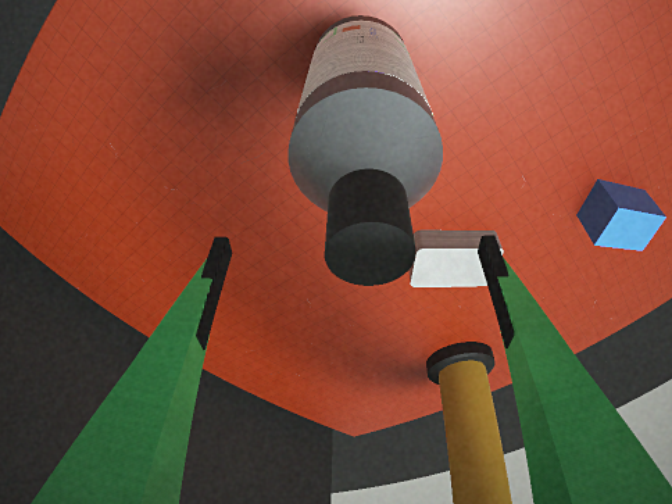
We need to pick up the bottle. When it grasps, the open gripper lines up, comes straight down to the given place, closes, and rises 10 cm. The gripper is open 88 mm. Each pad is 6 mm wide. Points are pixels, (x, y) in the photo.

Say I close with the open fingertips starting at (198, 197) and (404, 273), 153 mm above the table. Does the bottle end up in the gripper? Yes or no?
No
